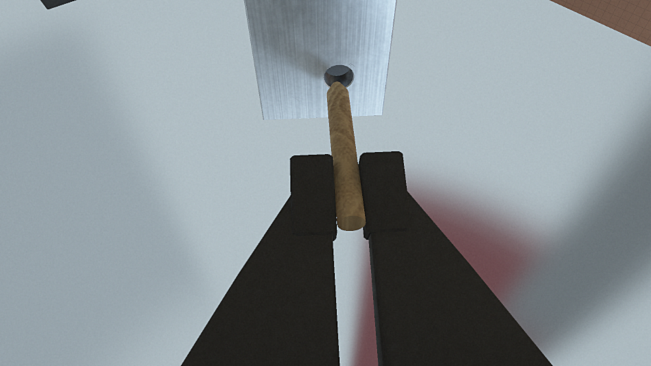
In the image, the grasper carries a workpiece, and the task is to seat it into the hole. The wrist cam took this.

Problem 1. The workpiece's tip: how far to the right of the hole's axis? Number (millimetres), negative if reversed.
-0.7

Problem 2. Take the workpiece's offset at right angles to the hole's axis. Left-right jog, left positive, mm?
-0.7 mm
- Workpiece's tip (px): (336, 85)
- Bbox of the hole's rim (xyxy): [324, 65, 353, 89]
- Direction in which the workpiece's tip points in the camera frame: [-0.05, -0.78, 0.62]

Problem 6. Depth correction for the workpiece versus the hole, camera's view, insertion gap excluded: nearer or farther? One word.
nearer

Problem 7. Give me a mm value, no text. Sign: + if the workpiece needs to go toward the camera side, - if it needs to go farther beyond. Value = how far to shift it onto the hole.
0.7
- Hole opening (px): (338, 77)
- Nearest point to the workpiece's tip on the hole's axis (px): (339, 82)
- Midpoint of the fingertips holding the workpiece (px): (345, 159)
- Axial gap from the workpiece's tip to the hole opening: 2.0 mm
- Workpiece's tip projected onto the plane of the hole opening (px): (336, 80)
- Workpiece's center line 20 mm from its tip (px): (343, 144)
